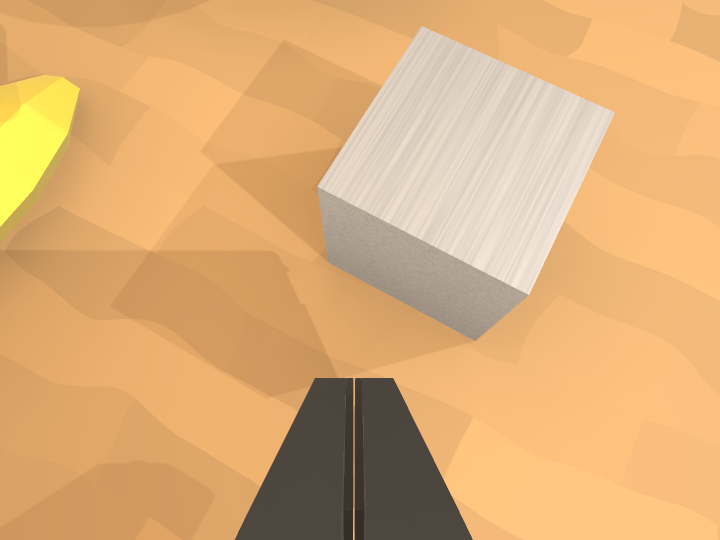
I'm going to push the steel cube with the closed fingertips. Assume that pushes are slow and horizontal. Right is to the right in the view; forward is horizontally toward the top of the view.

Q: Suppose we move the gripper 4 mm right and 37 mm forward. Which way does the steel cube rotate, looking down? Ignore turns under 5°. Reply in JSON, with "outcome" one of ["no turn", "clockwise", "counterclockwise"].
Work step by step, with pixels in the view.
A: The push goes from (354, 407) to (373, 204).
In the view, it goes mostly up.
The center of mass is at (450, 198). Projected to the push's height, it's at (462, 167).
The push's line passes left of the center of mass.
Pushing up, left of the center of mass, turns it clockwise.
Answer: {"outcome": "clockwise"}

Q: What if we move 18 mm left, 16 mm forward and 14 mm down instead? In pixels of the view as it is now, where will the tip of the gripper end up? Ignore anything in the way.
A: (266, 329)

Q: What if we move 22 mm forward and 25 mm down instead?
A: (355, 314)

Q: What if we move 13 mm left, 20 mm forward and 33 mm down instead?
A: (298, 327)
